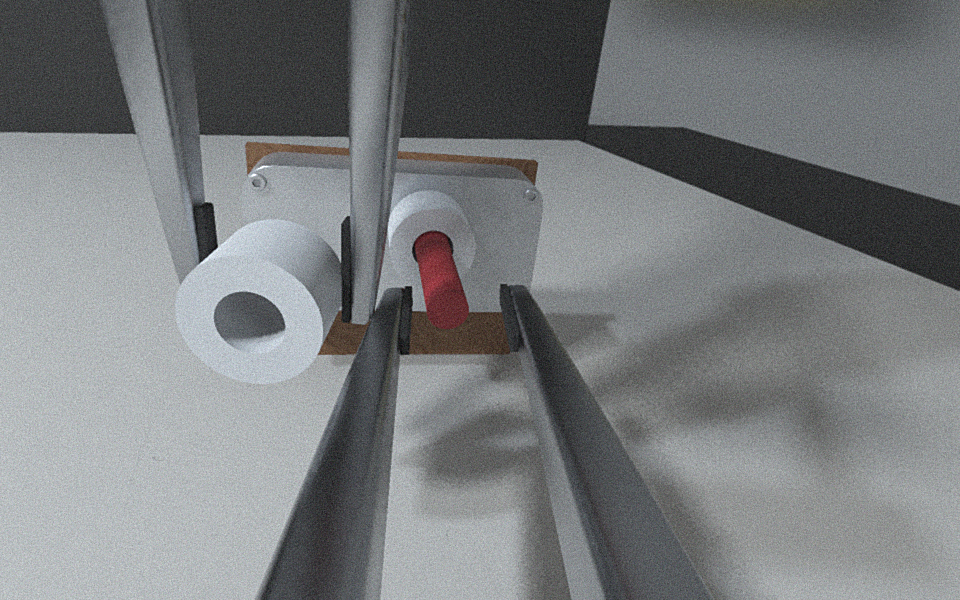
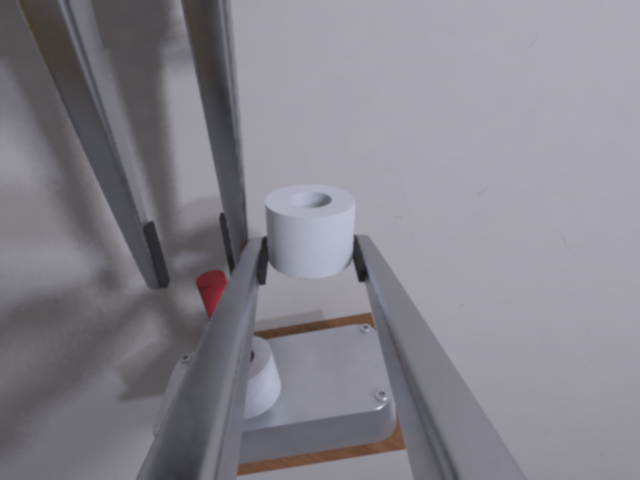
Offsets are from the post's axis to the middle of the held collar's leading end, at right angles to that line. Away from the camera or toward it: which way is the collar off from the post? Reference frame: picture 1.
toward
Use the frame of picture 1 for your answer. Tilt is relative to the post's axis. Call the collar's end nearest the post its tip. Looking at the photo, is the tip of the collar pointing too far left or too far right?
It's pointing too far right.
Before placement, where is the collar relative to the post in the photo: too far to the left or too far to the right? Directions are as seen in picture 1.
It's too far to the left.
